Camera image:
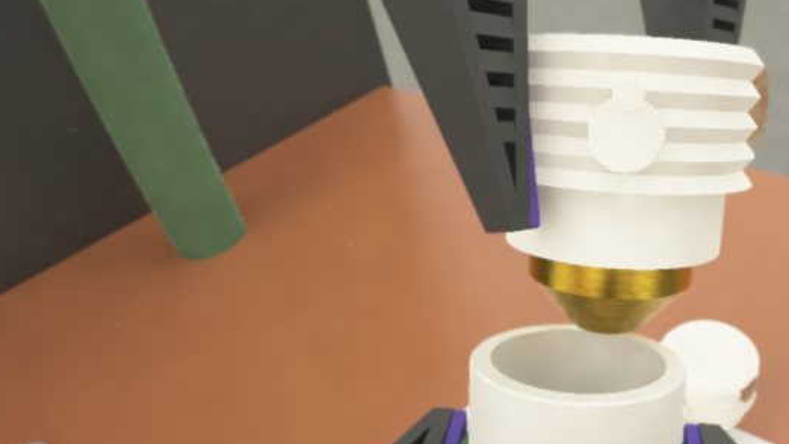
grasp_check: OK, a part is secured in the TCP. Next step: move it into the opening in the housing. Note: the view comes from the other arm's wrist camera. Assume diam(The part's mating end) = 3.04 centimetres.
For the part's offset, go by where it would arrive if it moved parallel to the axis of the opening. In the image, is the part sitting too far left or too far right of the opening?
Right
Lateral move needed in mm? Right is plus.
-4.6 mm
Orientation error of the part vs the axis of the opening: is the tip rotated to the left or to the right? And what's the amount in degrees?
Left, 1°
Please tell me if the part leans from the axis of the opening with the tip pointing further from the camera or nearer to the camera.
Further
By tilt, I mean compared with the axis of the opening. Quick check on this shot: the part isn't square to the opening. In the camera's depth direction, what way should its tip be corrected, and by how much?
Toward the camera, 2°
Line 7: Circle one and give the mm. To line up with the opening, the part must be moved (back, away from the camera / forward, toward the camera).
Forward, toward the camera, 11.8 mm
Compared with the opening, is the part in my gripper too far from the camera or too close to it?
It's too far from the camera.
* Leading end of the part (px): (605, 322)
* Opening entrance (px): (578, 357)
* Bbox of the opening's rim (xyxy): [490, 329, 666, 394]
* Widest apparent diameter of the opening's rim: 177 px
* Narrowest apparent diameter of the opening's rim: 64 px
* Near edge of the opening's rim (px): (574, 393)
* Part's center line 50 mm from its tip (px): (624, 52)
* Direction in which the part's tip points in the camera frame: [-0.05, 0.98, 0.20]
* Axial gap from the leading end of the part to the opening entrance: 2.9 mm
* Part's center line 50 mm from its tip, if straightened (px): (621, 53)
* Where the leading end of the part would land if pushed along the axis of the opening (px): (604, 337)
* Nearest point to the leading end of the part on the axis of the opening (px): (579, 341)
